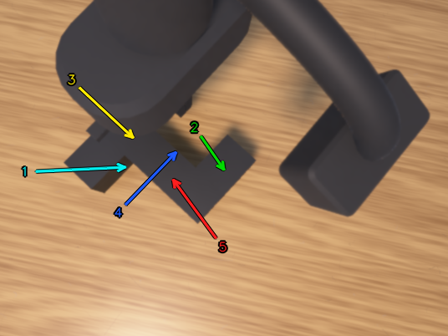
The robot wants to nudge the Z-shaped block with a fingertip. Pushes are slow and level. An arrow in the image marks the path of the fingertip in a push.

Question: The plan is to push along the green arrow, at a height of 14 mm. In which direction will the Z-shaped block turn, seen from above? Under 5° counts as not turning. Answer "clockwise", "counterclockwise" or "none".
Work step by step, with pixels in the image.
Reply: The push goes from [201, 136] to [223, 169].
In the image, it goes mostly down.
The center of mass is at [162, 165].
The push's line passes right of the center of mass.
Pushing down, right of the center of mass, turns it clockwise.
Answer: clockwise
